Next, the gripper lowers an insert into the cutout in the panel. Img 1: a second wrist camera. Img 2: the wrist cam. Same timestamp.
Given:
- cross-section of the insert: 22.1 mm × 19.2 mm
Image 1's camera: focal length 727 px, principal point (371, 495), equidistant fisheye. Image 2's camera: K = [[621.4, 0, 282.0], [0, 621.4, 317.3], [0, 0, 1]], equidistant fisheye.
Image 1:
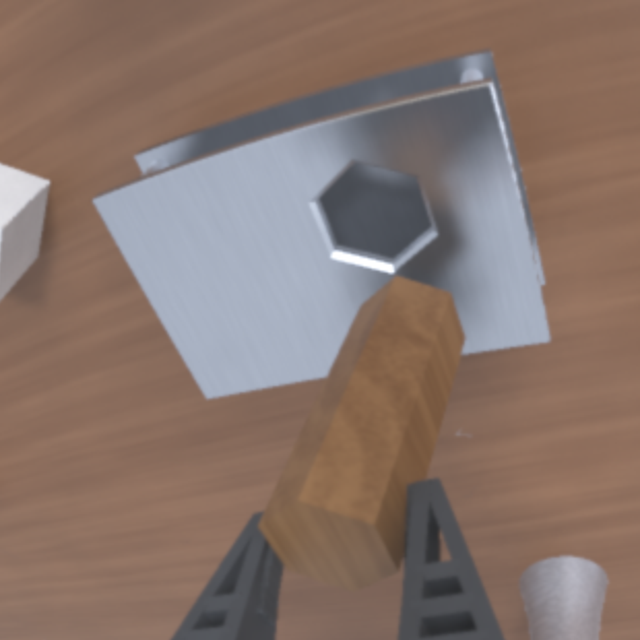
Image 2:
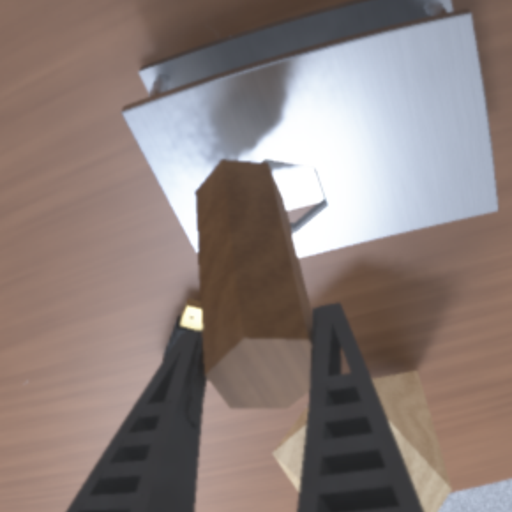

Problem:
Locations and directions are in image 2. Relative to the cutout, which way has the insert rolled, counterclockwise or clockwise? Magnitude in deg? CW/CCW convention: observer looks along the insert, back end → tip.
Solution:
counterclockwise, 2°

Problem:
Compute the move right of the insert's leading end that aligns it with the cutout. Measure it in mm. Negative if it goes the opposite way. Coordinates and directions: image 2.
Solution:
+10.9

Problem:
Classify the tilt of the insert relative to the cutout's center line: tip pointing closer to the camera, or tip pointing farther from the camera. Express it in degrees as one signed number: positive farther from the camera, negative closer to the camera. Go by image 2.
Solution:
+2

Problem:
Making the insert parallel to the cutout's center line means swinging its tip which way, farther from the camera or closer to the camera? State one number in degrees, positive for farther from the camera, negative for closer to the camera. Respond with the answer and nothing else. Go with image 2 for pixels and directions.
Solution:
-2

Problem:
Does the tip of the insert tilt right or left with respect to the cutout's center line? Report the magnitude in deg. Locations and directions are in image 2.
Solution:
left, 7°

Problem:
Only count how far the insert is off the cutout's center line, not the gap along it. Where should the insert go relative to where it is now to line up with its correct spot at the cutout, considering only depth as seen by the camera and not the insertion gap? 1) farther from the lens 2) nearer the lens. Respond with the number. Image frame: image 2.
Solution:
1
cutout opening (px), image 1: (373, 217)
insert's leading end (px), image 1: (413, 321)
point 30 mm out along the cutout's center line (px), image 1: (351, 293)
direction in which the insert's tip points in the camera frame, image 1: [0.26, -0.75, 0.61]
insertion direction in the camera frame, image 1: [0.13, -0.75, 0.65]
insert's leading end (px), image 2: (239, 194)
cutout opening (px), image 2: (281, 197)
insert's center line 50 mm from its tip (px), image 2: (262, 345)
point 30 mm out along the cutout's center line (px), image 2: (281, 270)
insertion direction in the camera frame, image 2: [-0.01, -0.73, 0.68]
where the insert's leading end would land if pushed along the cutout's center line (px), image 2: (242, 156)
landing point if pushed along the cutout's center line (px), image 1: (420, 276)
